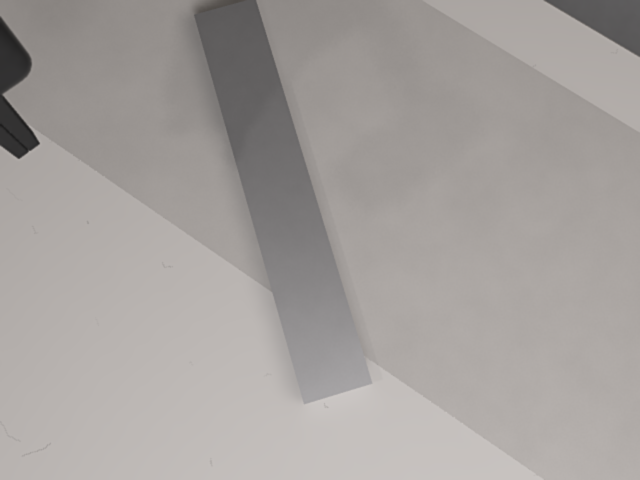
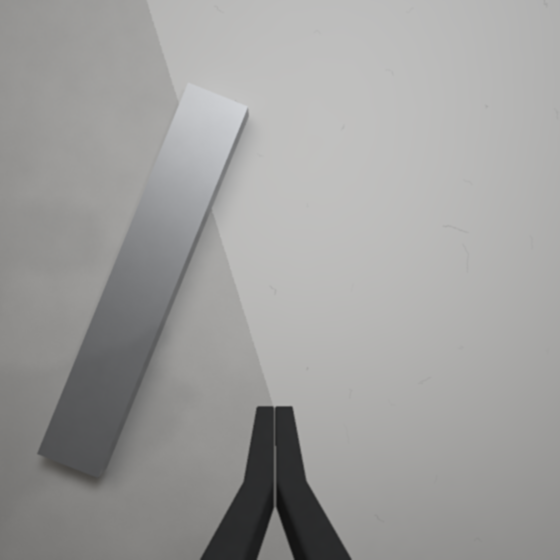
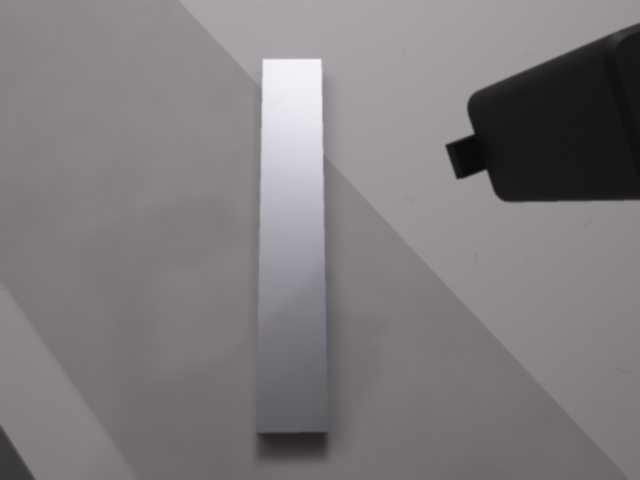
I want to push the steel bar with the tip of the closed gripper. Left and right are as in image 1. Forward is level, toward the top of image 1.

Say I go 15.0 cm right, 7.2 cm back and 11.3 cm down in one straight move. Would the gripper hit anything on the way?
No
